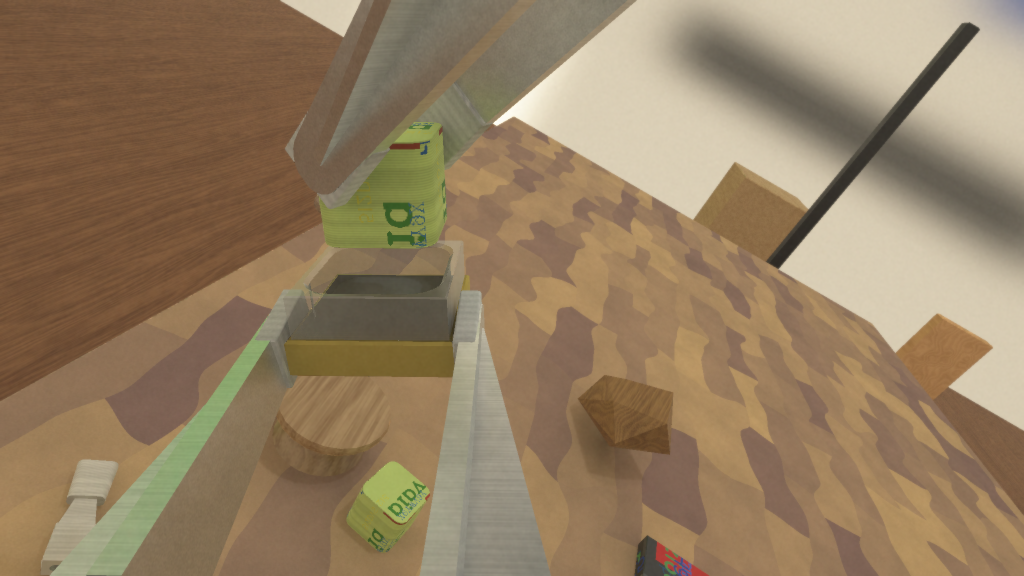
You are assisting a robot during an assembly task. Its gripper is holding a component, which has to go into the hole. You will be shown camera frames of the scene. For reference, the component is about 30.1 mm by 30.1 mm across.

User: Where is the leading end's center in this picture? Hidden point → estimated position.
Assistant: (389, 229)
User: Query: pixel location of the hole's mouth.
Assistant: (383, 265)
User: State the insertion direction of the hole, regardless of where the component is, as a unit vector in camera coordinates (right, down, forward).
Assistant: [0.00, 0.90, 0.43]
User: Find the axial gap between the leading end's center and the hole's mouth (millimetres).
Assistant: 11 mm
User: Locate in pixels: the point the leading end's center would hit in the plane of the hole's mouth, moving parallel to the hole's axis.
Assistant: (393, 265)
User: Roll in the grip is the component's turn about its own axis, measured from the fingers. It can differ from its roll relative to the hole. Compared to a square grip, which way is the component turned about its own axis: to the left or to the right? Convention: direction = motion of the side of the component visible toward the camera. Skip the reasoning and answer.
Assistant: right
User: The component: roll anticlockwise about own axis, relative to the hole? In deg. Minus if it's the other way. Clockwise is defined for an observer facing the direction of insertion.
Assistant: 0.0
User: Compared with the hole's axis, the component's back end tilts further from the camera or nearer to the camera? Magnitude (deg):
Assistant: nearer, 0.1 degrees
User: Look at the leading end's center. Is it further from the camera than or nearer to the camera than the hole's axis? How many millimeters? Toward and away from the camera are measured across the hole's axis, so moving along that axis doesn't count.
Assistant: nearer, 1 mm
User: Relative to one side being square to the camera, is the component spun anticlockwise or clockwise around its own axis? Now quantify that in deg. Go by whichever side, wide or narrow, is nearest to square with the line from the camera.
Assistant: clockwise, 14.1 degrees
